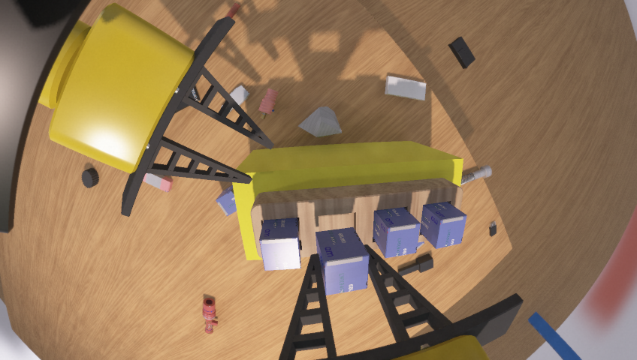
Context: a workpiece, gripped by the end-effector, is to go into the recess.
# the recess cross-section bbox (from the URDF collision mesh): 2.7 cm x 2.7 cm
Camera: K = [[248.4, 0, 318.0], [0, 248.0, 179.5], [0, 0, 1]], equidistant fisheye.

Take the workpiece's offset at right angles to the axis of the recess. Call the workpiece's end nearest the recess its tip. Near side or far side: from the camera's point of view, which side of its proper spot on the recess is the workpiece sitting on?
Near side

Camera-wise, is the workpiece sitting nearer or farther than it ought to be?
nearer

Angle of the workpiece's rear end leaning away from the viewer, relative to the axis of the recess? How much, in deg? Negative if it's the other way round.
1

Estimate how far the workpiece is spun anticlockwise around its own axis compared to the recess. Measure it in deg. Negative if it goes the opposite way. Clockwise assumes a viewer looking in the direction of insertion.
1

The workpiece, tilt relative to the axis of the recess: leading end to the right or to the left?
left

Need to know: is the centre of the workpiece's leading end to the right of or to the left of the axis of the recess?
left

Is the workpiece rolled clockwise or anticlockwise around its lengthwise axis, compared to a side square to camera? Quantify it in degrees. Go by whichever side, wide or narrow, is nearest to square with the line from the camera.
16° clockwise

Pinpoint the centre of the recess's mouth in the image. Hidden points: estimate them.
[337, 231]

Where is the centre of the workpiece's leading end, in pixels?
[335, 245]

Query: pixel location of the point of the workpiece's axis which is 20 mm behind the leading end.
[341, 263]

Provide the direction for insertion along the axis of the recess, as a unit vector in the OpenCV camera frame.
[-0.10, -0.28, 0.95]

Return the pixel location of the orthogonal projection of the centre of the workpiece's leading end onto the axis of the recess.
[343, 246]

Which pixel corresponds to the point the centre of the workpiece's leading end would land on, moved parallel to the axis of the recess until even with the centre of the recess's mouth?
[330, 229]

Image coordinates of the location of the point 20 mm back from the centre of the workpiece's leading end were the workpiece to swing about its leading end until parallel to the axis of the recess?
[340, 263]
